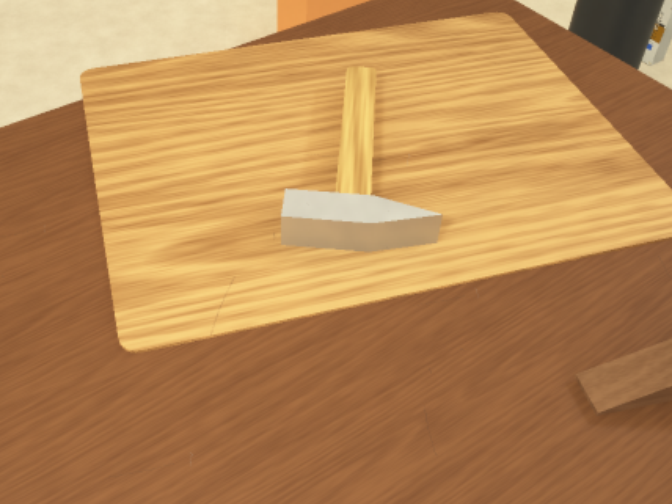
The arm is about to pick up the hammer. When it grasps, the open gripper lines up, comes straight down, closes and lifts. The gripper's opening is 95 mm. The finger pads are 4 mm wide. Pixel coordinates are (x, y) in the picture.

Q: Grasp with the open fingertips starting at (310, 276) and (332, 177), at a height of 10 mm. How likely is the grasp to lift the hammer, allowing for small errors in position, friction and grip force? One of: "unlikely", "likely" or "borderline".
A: likely
